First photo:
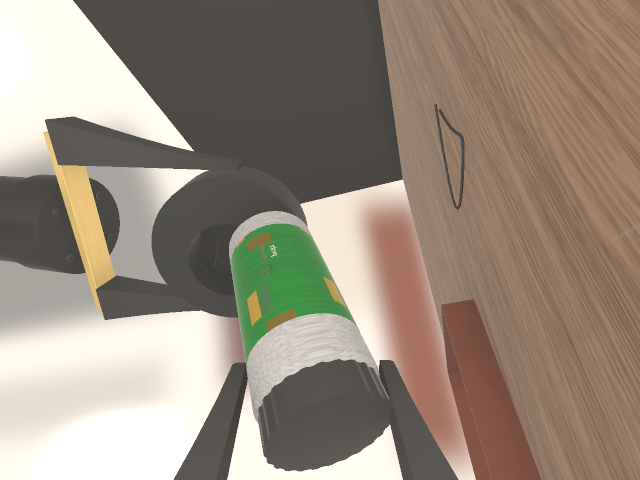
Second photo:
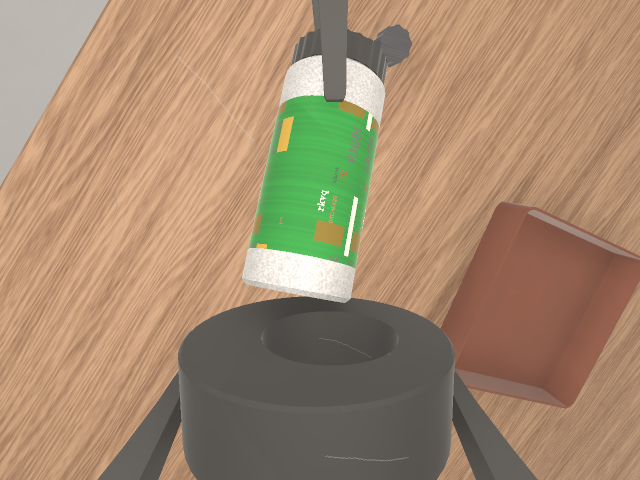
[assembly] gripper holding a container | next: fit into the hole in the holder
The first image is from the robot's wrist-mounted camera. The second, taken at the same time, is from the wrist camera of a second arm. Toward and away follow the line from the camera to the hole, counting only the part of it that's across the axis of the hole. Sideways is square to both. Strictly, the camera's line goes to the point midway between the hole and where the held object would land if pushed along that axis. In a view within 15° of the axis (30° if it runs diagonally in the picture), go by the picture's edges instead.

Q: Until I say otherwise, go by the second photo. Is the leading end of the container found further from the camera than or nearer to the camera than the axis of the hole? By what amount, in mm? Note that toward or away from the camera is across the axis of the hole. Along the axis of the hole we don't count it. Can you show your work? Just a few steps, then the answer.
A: The second photo: leading end at x=295, y=293, hole at x=329, y=333
The first photo: leading end at x=270, y=245, hole at x=228, y=261
Let g be the gap along the axis, d the offset away from the second photo's camera, and s the offset to the right in the second photo
s ≈ -13.1 mm
In the second photo it looks 16.4 mm out along the axis: 0.93 g + 0.37 d + 0.02 s = 16.4
In the first photo it looks 17.7 mm across the axis (right is positive): 0.88 d + 0.47 s = 17.7
Solving: g = 7.1 mm, d = 27.1 mm
Final answer: further, 27.1 mm

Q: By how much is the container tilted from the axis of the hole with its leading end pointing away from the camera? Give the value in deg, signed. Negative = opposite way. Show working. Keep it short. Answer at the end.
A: If it were straight, the container would be seen about 74° from end-on
It's seen about 89° from end-on
Its back end leans 89 - 74 = 15° further from the camera, so its leading end points nearer to the camera
Final answer: -15

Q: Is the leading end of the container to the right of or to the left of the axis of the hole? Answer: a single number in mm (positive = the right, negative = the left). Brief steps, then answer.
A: Leading end at x=295, y=293, hole at x=329, y=333
Gap along the axis ≈ 7.1 mm
Pushed straight in, it lands at x=295, y=309
Its miss has a component of 33.2 px to the left
Scale that way ≈ 2.54 px/mm
Offset = 33.2 / 2.54 = 13.1 mm
Final answer: -13.1

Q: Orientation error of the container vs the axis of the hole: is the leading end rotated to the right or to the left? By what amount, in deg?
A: left, 11 deg
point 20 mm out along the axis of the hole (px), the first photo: x=221, y=278
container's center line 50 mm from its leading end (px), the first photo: x=290, y=306
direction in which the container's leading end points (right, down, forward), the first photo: [-0.28, -0.55, 0.79]
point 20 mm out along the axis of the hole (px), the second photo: x=329, y=278
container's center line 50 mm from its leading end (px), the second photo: x=316, y=182
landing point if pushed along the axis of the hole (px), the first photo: x=271, y=240
